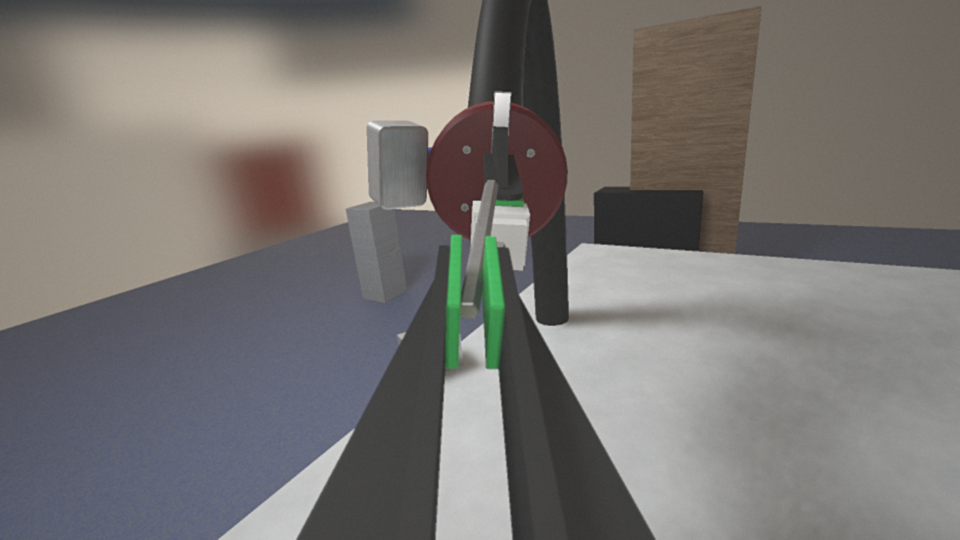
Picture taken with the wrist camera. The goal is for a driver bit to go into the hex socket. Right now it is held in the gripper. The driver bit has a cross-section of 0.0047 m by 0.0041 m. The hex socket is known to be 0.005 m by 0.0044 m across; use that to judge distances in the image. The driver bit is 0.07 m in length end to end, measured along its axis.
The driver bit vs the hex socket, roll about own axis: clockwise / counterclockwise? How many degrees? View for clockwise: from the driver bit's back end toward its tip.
counterclockwise, 6°
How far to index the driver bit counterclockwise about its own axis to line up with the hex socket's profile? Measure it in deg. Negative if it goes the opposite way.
-6
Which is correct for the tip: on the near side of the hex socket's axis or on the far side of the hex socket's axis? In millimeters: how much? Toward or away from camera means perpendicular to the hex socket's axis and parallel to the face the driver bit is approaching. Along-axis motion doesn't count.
near side, 23.9 mm
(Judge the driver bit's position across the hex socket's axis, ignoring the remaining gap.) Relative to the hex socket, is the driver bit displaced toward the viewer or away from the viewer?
Toward the viewer
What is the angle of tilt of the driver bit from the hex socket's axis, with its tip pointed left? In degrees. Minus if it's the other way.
-5
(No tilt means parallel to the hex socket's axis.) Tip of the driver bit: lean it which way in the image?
Left
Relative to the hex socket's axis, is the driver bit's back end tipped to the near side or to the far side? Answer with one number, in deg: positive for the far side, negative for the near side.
7
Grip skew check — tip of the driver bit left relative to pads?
no
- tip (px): [491, 185]
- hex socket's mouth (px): [499, 247]
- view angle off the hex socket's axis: 22°
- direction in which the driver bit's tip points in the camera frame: [0.09, -0.54, 0.84]
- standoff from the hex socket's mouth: 2.0 mm
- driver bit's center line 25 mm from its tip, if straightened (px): [492, 206]
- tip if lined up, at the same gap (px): [500, 249]
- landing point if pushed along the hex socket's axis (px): [491, 183]
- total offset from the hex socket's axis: 23.9 mm
